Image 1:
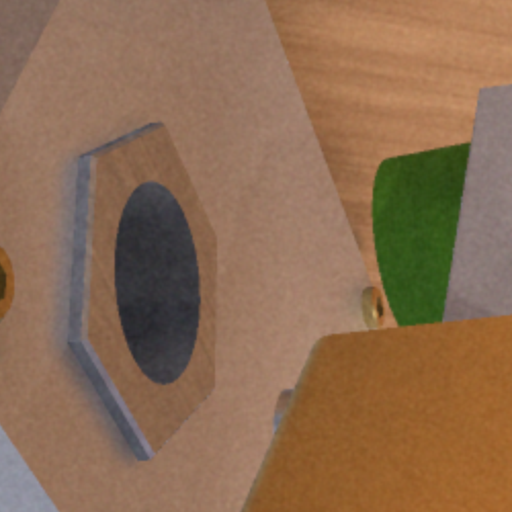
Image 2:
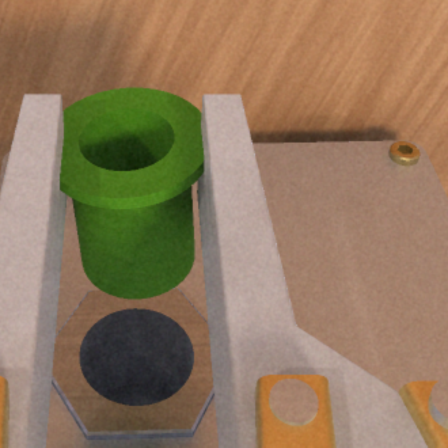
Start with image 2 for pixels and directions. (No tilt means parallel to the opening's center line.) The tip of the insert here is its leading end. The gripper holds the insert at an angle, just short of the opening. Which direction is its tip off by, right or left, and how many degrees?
Right, 4 degrees
